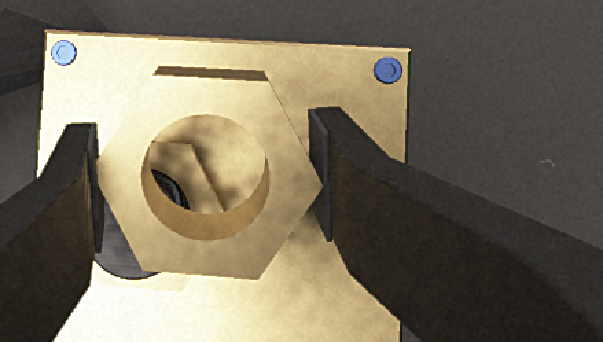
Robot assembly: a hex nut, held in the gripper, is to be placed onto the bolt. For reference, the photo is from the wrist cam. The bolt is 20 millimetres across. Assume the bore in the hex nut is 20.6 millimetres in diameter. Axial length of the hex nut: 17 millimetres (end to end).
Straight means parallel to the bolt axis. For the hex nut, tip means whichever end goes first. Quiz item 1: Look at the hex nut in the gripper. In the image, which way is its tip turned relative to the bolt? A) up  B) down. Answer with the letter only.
A
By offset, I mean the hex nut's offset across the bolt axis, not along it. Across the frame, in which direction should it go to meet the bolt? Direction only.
left
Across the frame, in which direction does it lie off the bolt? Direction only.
right
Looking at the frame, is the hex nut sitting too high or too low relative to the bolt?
Too high
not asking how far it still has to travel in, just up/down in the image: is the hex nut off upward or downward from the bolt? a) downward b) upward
b
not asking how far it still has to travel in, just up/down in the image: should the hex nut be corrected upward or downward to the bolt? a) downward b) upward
a
